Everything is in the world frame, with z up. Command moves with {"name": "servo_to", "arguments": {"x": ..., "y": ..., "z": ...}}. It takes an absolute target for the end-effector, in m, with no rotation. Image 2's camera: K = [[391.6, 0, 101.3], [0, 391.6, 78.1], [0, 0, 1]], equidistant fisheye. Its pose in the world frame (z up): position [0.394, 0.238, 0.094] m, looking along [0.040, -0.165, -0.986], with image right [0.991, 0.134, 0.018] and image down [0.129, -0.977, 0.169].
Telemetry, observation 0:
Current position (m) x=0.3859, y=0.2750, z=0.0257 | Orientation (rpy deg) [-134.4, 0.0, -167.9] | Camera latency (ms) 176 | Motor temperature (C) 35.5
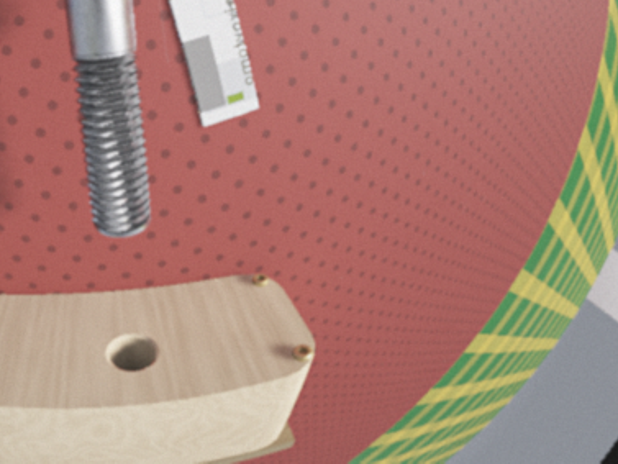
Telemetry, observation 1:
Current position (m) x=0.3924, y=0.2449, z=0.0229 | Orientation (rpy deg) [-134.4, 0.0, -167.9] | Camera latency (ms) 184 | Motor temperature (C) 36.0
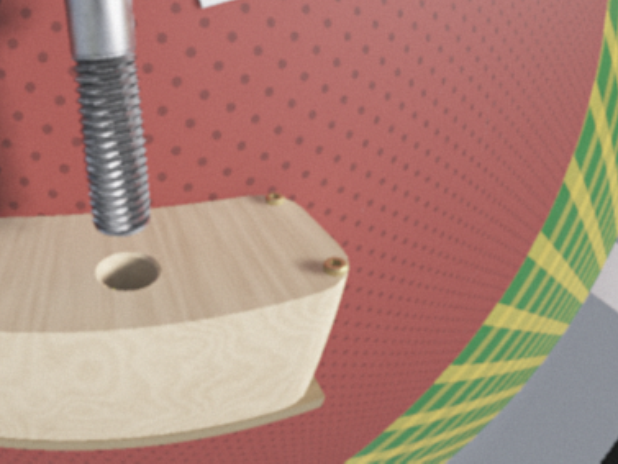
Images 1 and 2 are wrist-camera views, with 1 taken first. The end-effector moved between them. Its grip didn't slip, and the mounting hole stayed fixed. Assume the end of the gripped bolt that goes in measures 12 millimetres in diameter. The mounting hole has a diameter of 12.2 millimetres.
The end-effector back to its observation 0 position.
{"name": "servo_to", "arguments": {"x": 0.3859, "y": 0.2750, "z": 0.0257}}

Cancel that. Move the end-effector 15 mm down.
{"name": "servo_to", "arguments": {"x": 0.3924, "y": 0.2449, "z": 0.0079}}
